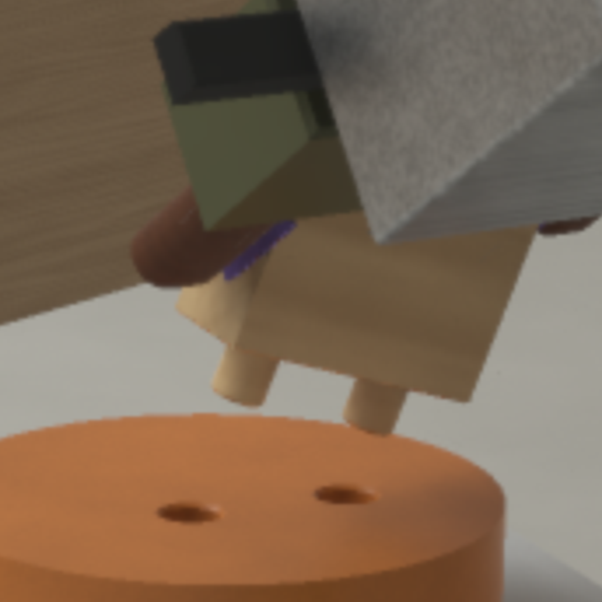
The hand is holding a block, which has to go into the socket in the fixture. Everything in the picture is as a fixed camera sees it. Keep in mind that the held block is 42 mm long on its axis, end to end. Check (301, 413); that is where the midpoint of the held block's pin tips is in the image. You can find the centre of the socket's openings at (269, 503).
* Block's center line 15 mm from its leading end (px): (341, 310)
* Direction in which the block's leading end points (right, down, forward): [-0.36, 0.93, 0.02]
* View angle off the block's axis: 79°
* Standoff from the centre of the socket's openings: 12 mm
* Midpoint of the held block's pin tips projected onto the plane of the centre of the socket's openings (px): (299, 500)
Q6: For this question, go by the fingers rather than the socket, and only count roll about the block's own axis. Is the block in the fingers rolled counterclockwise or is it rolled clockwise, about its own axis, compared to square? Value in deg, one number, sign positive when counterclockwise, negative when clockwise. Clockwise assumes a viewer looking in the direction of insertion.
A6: 0
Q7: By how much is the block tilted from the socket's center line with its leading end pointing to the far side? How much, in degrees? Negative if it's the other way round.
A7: -4
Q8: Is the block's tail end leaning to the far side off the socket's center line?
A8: Yes
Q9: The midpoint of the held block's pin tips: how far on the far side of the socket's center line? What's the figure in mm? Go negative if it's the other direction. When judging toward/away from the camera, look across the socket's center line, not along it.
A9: 2
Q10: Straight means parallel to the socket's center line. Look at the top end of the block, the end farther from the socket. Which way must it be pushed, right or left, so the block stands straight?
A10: Left
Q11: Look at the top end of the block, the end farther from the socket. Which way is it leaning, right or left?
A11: Right
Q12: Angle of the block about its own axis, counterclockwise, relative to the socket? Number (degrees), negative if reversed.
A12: 10
